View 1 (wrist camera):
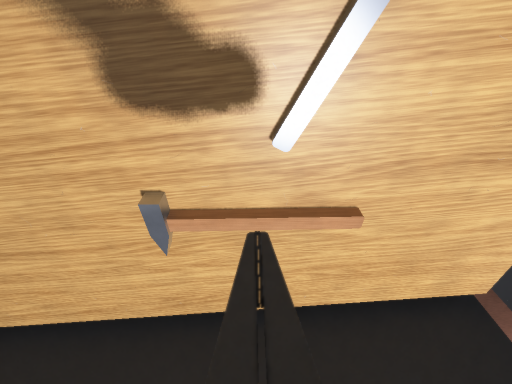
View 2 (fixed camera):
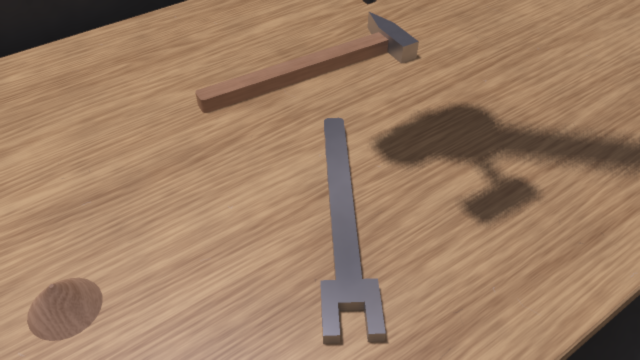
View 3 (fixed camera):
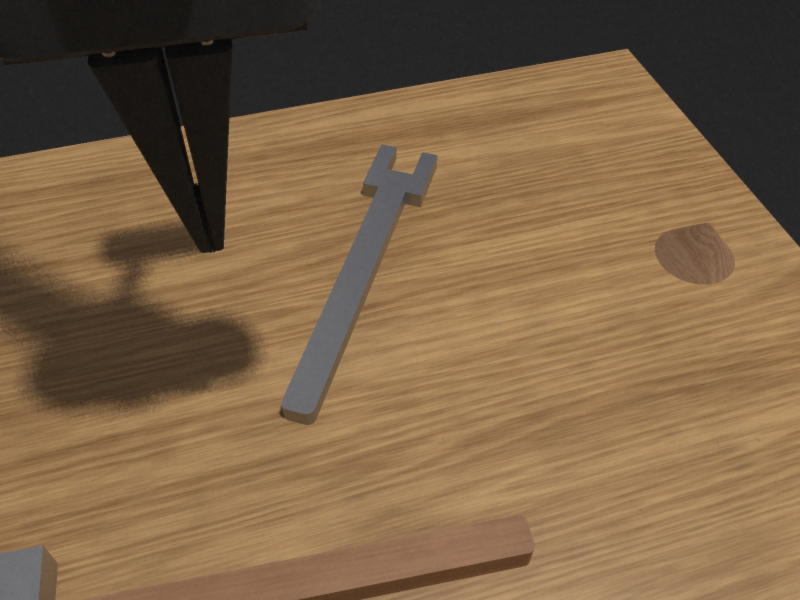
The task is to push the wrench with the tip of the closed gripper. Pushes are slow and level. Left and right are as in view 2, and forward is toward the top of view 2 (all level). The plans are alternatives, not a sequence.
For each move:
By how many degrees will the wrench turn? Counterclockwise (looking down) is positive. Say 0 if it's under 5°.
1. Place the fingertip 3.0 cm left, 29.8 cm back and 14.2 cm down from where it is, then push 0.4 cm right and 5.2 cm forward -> 0
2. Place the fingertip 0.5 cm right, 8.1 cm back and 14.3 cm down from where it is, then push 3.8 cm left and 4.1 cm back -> 13
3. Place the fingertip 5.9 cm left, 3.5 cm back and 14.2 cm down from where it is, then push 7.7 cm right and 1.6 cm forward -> -20
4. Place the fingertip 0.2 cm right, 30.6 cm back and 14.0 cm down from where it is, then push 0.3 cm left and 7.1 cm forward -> 0
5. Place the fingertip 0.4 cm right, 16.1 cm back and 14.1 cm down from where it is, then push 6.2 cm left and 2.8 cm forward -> -16
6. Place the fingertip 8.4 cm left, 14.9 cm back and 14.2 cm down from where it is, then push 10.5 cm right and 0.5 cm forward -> 23
